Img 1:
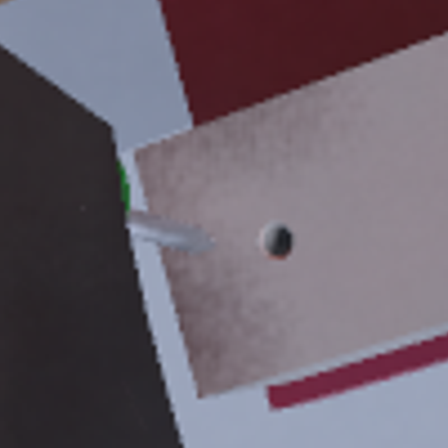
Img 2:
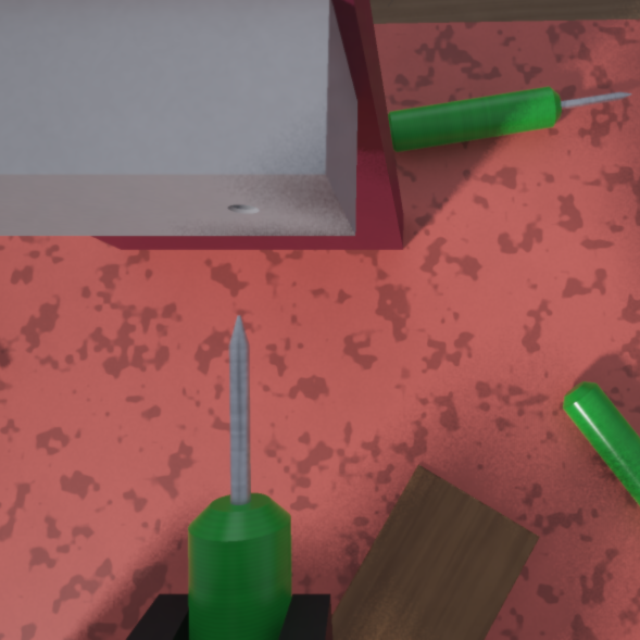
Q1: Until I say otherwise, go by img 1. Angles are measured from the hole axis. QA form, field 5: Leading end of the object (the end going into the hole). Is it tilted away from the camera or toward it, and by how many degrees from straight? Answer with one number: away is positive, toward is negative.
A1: -2°
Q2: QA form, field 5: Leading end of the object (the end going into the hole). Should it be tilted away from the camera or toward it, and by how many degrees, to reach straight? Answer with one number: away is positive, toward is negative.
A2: 2°
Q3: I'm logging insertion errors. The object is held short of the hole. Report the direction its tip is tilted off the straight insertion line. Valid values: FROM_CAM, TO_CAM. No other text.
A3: TO_CAM
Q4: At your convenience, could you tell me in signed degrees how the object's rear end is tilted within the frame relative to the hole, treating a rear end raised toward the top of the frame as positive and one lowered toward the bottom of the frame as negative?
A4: +8°
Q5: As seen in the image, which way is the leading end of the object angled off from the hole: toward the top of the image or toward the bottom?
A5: bottom
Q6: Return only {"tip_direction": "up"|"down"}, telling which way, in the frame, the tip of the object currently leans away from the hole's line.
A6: {"tip_direction": "down"}
